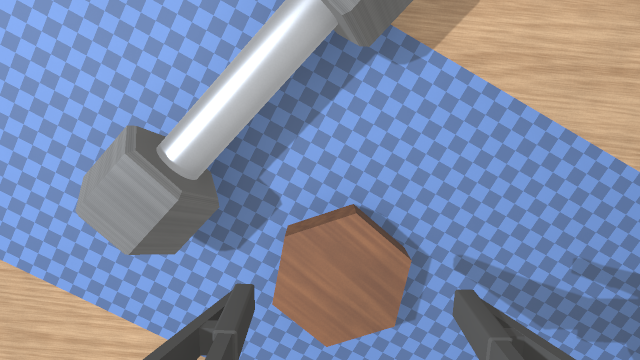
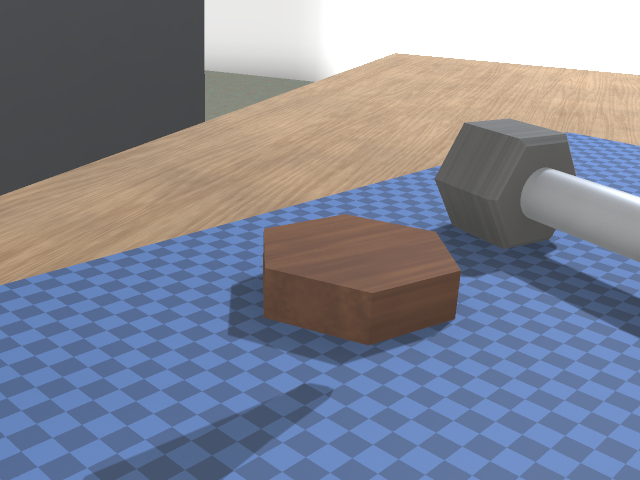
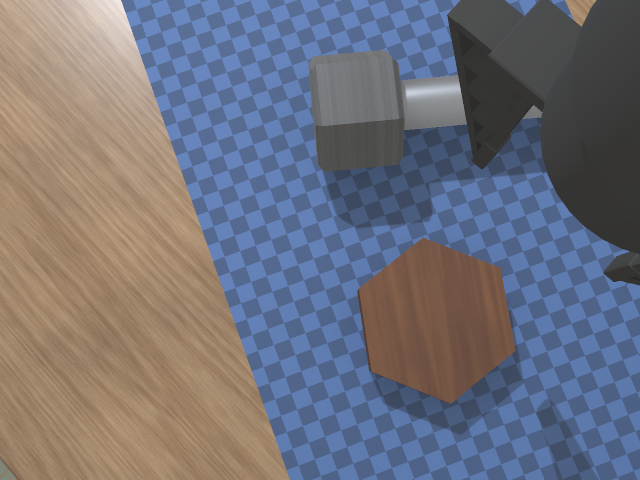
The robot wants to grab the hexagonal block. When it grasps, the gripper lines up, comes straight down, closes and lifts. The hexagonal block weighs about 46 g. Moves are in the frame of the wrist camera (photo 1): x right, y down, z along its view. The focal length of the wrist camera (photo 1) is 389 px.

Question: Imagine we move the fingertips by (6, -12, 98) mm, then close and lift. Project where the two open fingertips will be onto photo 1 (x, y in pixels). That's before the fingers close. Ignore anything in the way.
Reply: (297, 218) and (402, 221)

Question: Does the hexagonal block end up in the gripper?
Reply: No.
